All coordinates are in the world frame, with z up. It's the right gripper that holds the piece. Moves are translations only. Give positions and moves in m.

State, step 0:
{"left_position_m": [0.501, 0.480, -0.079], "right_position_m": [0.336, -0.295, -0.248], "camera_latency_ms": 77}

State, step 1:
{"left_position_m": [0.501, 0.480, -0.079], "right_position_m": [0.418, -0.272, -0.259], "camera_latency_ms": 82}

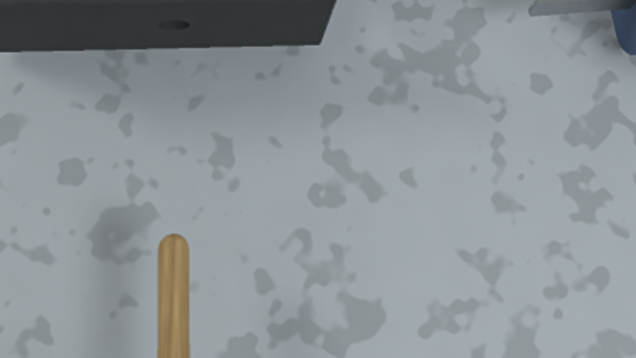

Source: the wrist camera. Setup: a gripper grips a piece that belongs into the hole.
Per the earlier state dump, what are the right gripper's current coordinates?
[0.418, -0.272, -0.259]
